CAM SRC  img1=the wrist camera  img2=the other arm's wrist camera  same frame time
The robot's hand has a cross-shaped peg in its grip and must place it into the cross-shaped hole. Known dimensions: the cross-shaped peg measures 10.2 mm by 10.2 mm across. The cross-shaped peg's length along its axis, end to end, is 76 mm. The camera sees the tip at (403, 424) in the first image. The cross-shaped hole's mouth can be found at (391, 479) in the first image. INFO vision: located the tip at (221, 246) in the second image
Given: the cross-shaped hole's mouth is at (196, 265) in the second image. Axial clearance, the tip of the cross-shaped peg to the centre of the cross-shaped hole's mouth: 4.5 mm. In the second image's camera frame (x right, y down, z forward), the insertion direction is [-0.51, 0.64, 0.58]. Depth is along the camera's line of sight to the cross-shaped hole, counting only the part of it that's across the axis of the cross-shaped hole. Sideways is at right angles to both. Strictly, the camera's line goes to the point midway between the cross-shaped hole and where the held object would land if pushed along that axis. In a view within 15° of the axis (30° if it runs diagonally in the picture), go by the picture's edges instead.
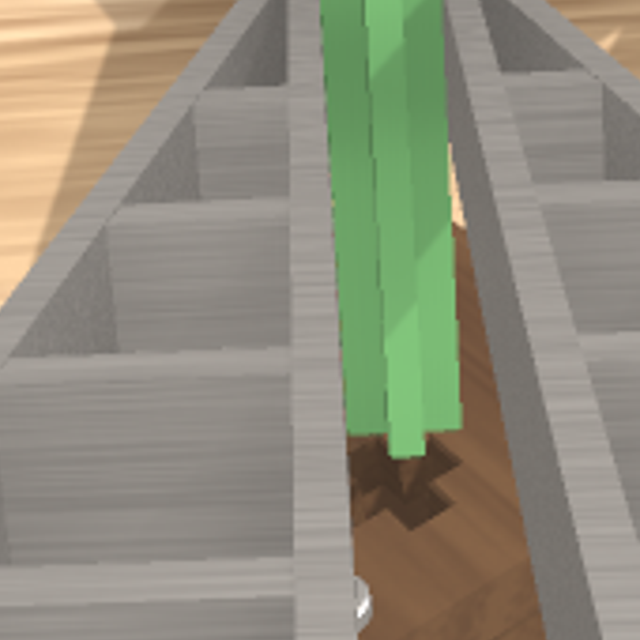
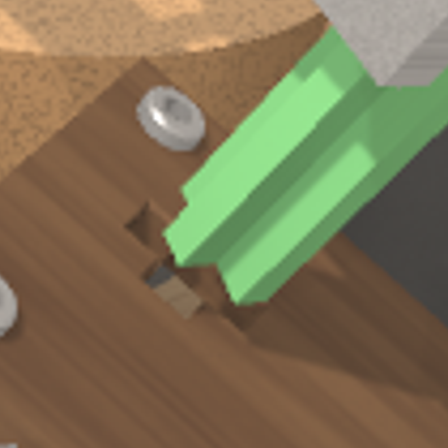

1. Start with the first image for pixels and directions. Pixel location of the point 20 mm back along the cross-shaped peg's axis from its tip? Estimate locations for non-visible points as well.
(392, 225)
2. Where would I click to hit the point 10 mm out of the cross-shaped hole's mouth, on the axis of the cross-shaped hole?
(375, 391)
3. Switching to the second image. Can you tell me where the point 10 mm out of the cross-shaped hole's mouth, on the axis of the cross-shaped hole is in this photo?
(269, 181)
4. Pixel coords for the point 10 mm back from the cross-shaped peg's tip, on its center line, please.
(293, 172)
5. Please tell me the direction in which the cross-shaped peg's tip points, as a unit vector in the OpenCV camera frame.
[-0.47, 0.55, 0.69]
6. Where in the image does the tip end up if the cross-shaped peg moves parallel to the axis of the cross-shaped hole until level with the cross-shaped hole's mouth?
(189, 283)
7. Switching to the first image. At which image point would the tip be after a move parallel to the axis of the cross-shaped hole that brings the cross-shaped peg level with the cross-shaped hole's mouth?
(409, 463)
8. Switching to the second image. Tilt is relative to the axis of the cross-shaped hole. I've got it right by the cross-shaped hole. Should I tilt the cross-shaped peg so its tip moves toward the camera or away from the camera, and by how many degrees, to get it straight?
Tip toward the camera, 8.2°
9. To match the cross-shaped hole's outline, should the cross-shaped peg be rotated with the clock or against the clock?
against
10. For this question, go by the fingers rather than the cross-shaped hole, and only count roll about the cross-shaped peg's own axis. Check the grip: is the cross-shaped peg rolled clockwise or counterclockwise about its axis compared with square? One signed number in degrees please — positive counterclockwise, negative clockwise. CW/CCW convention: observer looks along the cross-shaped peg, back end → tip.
1.1
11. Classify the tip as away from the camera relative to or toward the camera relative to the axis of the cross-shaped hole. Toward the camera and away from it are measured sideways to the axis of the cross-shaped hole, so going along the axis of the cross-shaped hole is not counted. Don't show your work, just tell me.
toward
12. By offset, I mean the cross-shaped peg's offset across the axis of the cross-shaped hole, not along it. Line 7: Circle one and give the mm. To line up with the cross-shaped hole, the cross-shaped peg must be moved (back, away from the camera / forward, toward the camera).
Back, away from the camera, 2 mm
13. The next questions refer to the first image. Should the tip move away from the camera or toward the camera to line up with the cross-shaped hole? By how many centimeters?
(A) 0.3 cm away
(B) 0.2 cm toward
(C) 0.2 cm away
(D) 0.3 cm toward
B
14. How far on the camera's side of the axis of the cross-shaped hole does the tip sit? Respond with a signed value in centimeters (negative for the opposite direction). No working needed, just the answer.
-0.2
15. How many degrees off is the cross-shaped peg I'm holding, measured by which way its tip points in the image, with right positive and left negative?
-5.9°
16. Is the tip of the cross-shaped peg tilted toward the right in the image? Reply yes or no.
no
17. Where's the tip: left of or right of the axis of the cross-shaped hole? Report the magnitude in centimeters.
0.2 cm right
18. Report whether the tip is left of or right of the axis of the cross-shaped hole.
right
